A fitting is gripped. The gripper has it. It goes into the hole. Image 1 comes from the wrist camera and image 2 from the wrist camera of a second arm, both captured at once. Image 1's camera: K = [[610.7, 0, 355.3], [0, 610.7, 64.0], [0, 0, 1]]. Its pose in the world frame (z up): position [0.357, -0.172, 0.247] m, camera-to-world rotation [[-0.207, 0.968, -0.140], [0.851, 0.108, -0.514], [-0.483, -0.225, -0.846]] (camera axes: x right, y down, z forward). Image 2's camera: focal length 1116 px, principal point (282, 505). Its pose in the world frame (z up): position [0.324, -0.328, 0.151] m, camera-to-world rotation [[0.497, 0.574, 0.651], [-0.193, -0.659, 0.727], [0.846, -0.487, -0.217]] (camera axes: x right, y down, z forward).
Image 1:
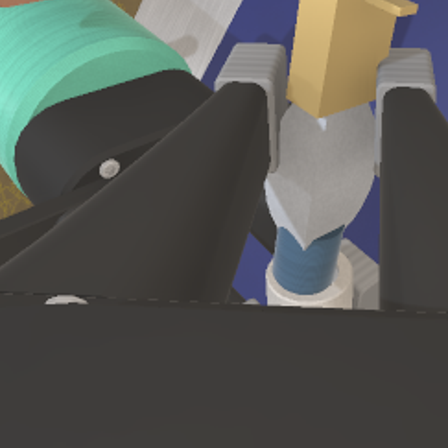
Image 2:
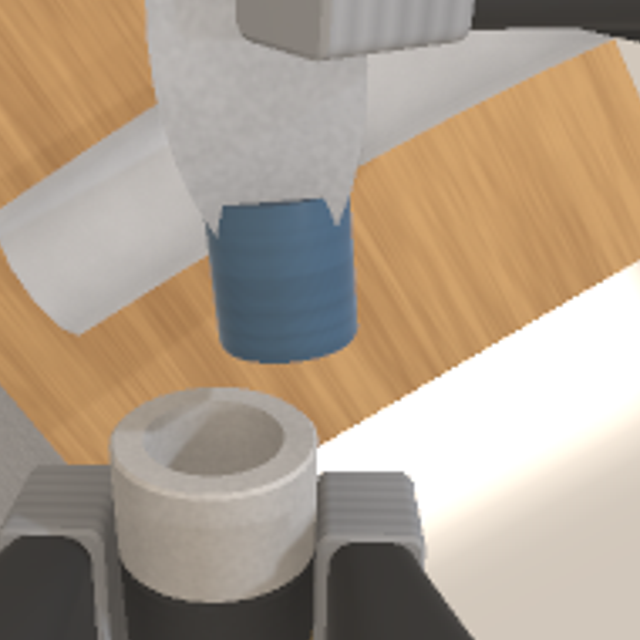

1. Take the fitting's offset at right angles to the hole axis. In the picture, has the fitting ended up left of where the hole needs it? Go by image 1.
Yes
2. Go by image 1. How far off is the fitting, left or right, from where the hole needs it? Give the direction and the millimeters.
1.4 mm left
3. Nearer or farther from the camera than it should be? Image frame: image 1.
nearer
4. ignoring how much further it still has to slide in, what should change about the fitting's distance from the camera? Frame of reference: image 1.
make it farther
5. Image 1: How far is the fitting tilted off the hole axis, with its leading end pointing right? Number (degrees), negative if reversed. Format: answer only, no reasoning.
-9
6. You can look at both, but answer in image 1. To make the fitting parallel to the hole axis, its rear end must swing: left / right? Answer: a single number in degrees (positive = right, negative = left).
-9
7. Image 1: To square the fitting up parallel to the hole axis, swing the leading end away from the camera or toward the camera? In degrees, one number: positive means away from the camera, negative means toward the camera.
-1
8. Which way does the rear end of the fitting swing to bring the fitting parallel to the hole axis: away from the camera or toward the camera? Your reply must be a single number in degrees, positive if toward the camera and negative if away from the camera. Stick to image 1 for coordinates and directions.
-1
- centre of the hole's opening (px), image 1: (309, 270)
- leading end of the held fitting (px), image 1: (303, 272)
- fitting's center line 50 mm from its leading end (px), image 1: (341, 52)
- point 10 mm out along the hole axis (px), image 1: (309, 234)
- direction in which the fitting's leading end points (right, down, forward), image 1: [-0.17, 0.90, 0.39]
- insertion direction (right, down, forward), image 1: [-0.02, 0.92, 0.39]
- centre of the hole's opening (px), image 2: (213, 436)
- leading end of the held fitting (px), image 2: (288, 338)
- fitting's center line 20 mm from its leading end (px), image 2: (268, 116)
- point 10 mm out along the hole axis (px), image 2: (210, 340)
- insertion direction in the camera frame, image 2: [-0.01, 0.81, 0.58]
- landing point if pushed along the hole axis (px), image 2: (288, 406)
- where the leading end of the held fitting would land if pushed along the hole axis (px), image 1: (303, 300)
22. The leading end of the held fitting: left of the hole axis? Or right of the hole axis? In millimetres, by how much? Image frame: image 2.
right, 7.1 mm
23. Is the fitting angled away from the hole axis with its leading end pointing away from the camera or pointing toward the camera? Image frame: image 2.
toward
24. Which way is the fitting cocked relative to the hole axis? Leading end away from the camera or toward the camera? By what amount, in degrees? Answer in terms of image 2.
toward, 7°
